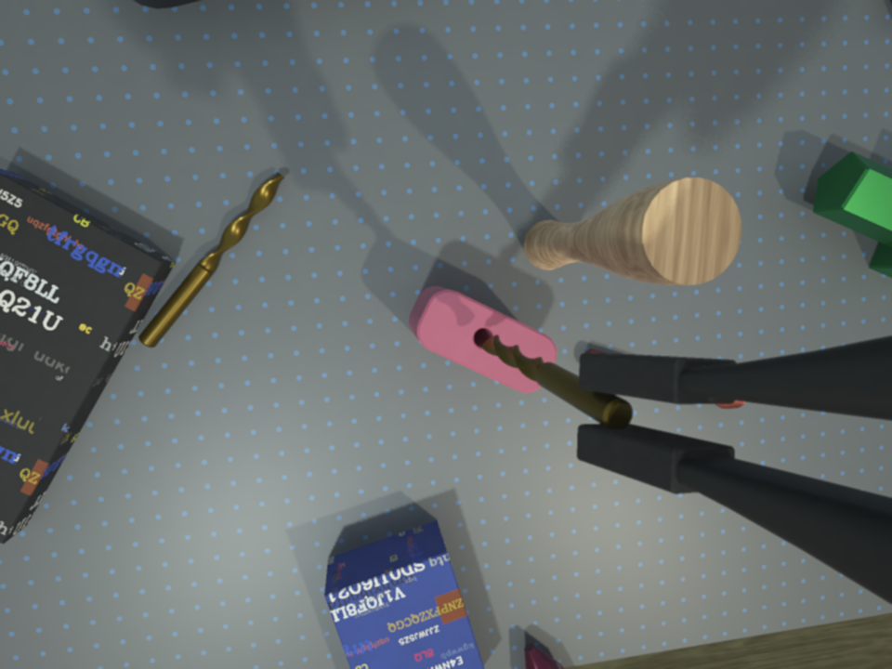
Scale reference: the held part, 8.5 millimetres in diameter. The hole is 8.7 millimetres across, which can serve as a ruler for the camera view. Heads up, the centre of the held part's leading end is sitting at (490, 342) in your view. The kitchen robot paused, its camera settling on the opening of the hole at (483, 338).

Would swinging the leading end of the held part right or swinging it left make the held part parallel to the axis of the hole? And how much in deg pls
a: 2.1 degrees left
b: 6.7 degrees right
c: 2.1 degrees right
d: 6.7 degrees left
b

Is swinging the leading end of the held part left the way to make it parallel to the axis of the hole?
no

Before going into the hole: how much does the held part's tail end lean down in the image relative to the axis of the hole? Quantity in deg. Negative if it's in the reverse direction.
3.5

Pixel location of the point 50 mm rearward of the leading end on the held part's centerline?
(540, 370)

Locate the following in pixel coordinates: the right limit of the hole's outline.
(493, 337)

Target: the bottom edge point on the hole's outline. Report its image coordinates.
(483, 348)

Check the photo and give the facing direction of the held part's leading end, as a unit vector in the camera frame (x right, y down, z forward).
[-0.25, -0.17, 0.95]

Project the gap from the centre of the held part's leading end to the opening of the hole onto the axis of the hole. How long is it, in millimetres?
Hard to tell from nearly end-on: roughly 6 to 33 mm. A side view would settle it.

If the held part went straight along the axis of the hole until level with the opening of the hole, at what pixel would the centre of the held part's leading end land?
(483, 338)
